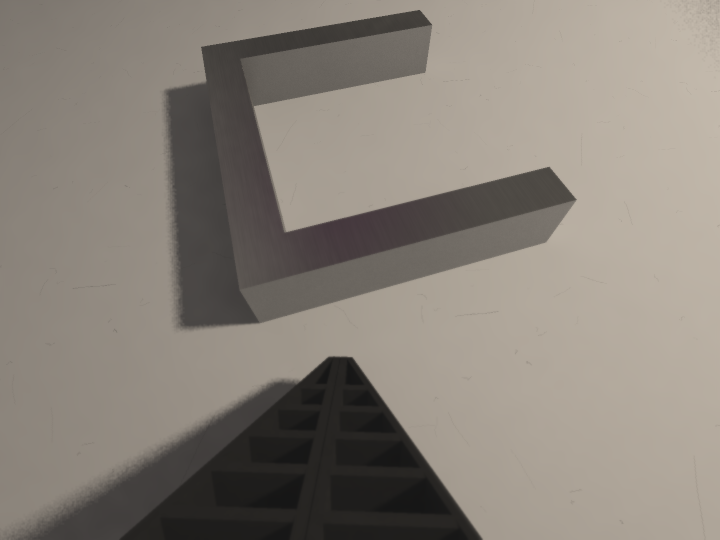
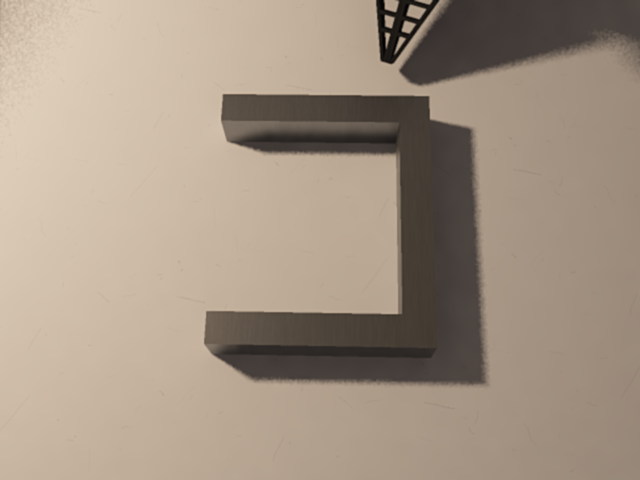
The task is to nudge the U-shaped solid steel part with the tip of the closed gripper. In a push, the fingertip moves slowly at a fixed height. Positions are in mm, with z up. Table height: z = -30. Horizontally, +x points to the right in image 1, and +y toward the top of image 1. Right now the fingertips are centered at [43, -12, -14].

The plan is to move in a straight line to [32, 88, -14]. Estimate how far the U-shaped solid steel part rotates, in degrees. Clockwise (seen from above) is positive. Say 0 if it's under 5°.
0
